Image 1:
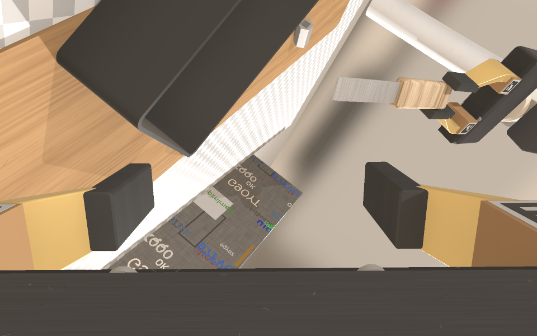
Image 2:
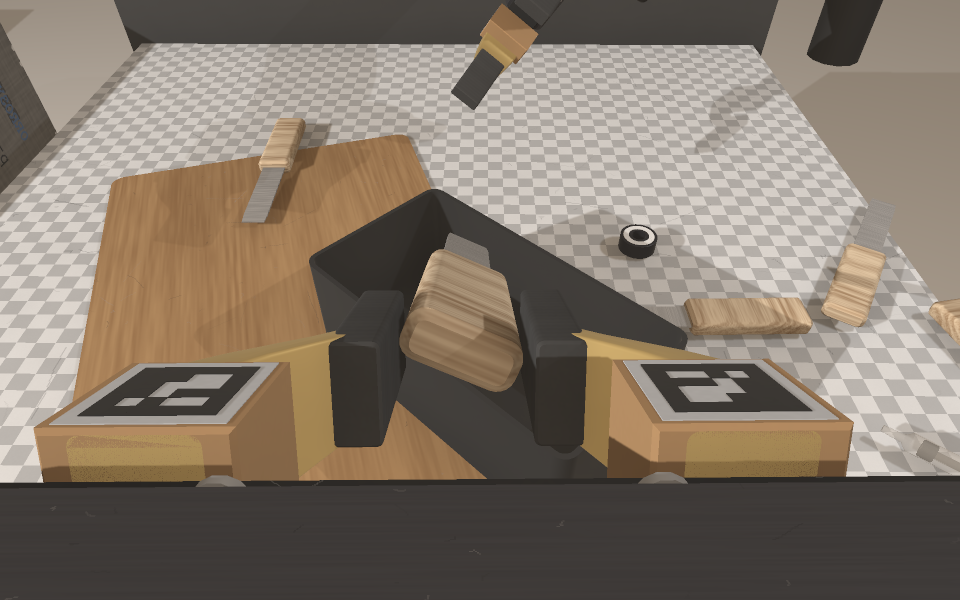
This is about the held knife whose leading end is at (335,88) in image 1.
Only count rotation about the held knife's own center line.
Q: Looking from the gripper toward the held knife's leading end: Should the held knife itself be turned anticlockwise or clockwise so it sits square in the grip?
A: anticlockwise
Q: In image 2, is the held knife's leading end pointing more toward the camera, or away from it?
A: away
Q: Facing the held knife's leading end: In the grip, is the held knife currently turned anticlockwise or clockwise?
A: anticlockwise
